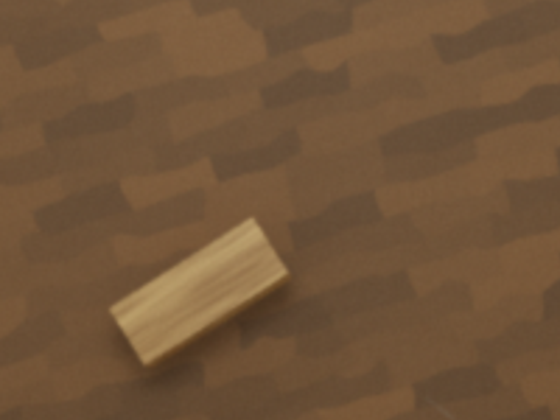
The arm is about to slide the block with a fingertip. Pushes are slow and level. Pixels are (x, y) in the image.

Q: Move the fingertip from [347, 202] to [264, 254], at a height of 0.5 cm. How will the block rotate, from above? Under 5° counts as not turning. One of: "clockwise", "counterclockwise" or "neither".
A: neither
